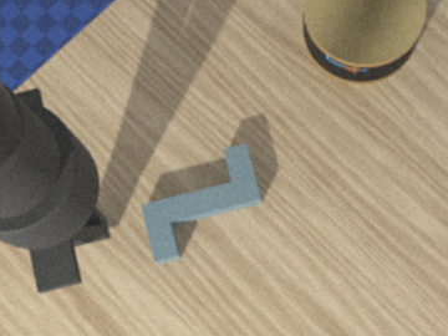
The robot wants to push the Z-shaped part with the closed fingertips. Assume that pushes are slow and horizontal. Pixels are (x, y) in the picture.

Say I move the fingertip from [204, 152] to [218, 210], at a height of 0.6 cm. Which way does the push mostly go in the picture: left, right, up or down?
down

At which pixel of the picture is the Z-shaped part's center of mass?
[202, 204]

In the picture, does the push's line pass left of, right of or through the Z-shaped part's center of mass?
Right of it

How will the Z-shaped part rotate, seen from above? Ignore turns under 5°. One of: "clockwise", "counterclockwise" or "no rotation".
clockwise
